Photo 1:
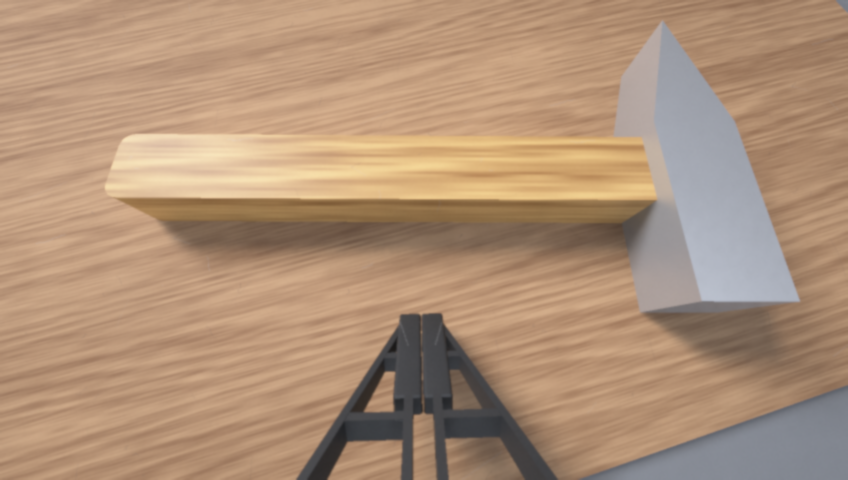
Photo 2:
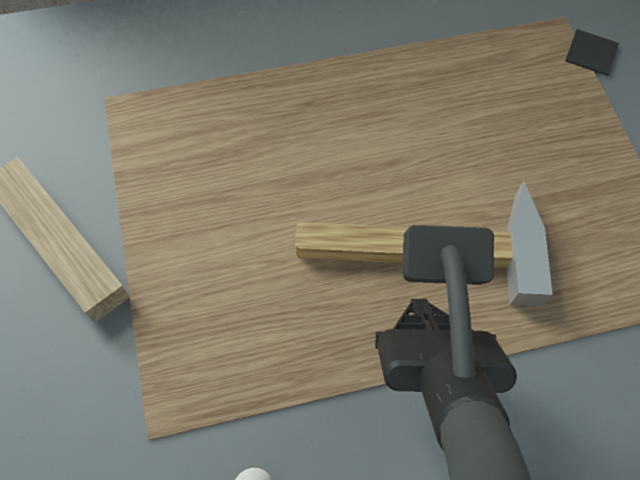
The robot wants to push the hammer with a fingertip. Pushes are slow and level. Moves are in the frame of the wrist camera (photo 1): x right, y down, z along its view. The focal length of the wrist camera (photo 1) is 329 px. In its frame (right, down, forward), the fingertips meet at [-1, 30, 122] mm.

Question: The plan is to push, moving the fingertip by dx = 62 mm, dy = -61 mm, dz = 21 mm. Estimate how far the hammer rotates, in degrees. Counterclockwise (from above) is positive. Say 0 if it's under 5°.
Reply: -25

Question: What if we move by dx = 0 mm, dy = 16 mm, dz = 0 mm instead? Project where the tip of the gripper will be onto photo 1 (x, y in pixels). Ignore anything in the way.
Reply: [421, 363]

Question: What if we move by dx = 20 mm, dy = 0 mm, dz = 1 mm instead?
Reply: [475, 320]

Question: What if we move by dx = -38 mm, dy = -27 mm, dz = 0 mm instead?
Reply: [319, 249]

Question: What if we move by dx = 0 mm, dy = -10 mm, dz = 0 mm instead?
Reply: [421, 294]
